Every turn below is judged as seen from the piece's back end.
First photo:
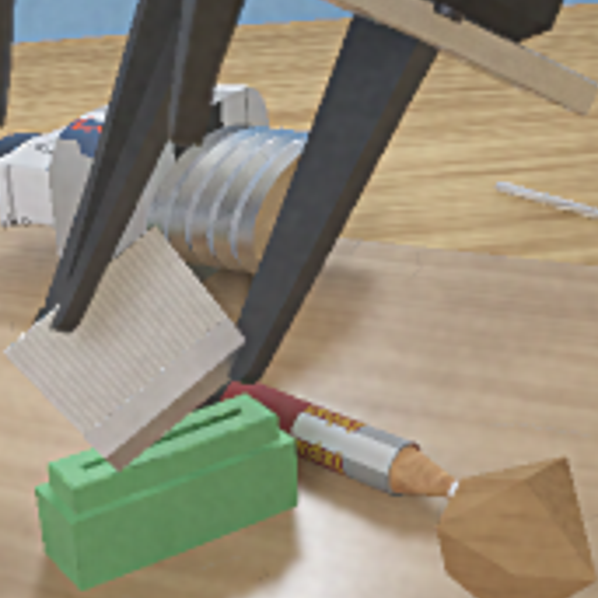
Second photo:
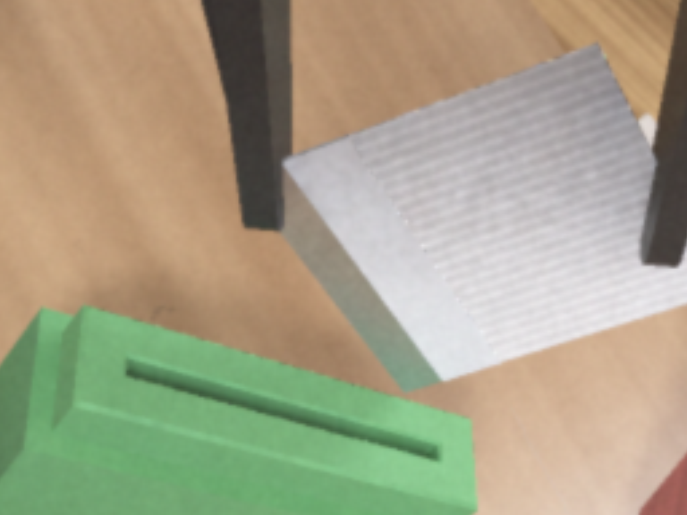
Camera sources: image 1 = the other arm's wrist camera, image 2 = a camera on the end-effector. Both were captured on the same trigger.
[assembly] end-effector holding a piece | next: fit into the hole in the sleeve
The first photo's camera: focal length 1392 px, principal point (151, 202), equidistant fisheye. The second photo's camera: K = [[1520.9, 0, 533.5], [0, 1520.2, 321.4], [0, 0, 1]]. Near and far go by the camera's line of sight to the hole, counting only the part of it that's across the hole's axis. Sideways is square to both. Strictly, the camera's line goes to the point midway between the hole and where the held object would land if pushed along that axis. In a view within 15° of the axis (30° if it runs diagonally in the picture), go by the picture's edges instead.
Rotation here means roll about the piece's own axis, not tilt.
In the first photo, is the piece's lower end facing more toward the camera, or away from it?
Away
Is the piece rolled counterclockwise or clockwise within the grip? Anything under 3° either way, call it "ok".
Counterclockwise
